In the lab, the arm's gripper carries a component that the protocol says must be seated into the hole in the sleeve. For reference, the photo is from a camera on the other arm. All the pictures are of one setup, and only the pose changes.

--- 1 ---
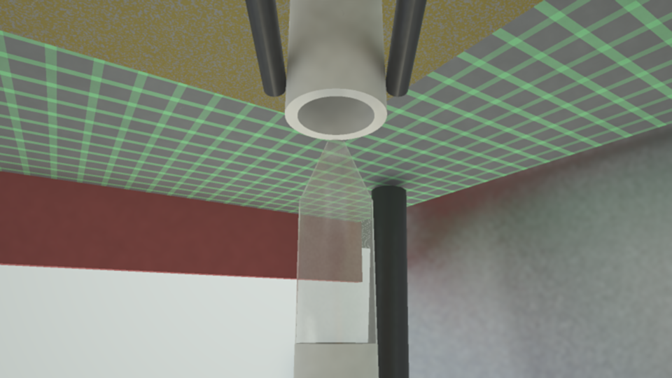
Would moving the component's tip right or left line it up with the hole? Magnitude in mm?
0.0 mm
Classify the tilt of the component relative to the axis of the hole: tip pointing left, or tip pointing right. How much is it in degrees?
0°

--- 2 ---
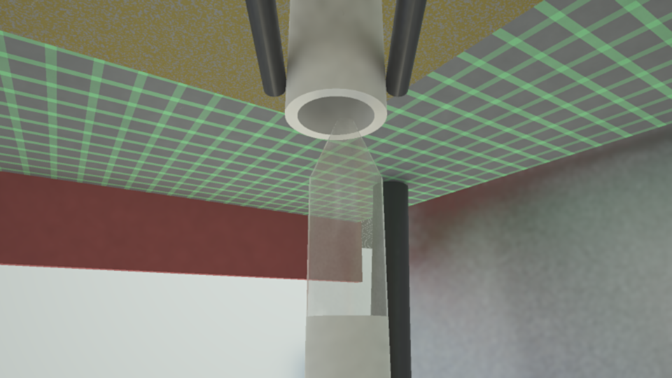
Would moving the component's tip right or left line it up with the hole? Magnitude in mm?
Left, 2.8 mm
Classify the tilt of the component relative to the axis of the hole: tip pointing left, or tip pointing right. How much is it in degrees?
0°

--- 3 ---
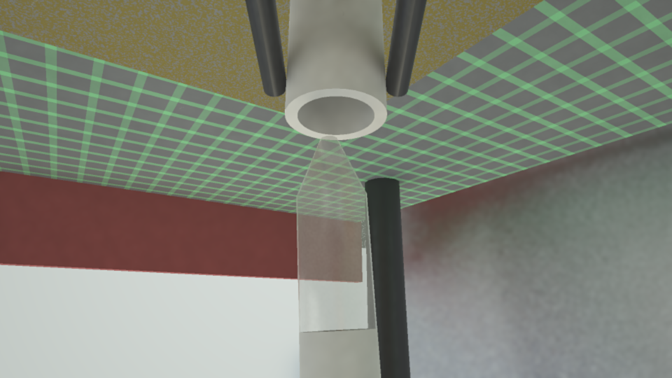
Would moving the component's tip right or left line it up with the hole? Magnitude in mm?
Right, 2.2 mm
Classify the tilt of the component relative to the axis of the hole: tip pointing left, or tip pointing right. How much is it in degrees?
Left, 3°

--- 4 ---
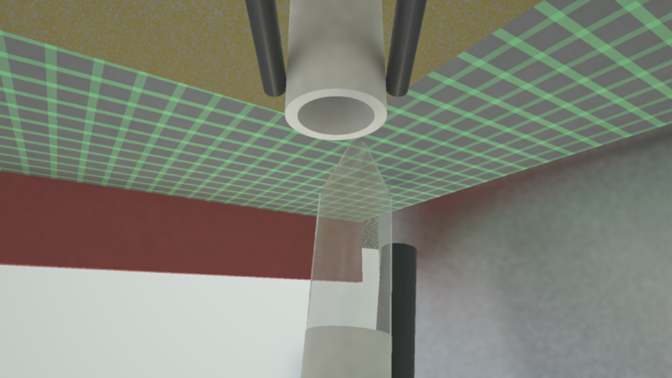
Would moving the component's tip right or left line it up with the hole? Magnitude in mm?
Left, 6.6 mm
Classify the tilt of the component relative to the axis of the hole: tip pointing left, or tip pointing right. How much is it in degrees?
Right, 4°

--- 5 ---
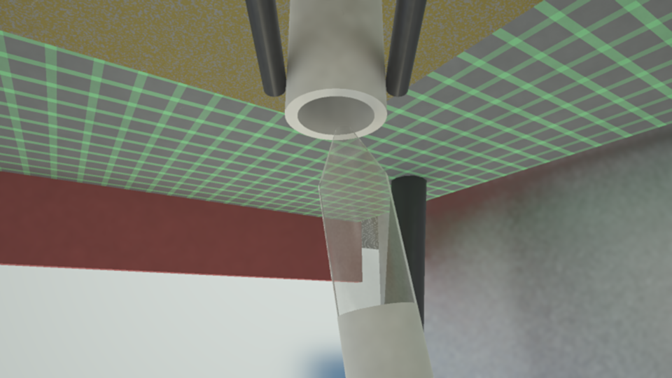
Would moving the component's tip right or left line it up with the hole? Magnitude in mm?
Left, 2.2 mm
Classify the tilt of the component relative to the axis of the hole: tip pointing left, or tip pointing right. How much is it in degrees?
Left, 9°

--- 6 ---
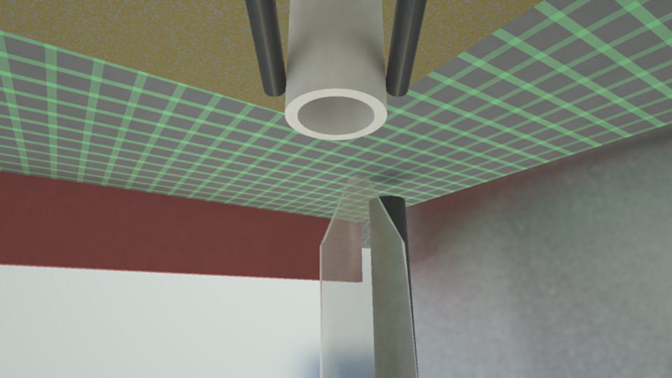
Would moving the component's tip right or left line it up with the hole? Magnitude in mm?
Left, 6.2 mm
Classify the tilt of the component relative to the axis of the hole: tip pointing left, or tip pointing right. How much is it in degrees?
Left, 1°

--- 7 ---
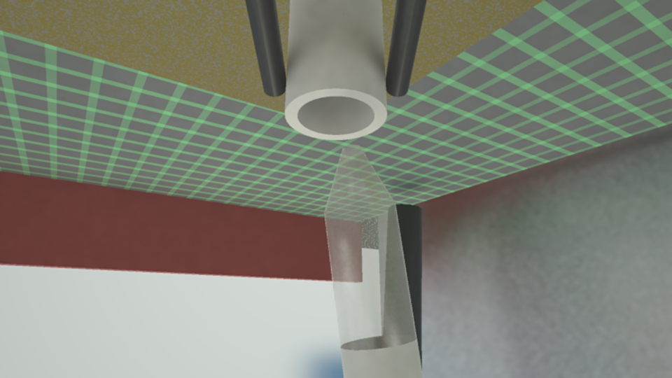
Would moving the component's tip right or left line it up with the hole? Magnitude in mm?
Left, 4.5 mm
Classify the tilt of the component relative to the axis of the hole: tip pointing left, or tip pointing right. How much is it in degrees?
Left, 7°

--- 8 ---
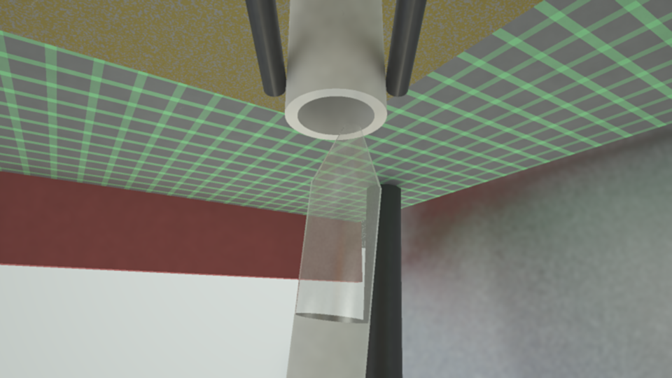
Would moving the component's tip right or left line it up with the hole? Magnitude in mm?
Left, 4.9 mm
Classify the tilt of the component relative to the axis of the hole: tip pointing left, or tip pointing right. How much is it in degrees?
Right, 6°
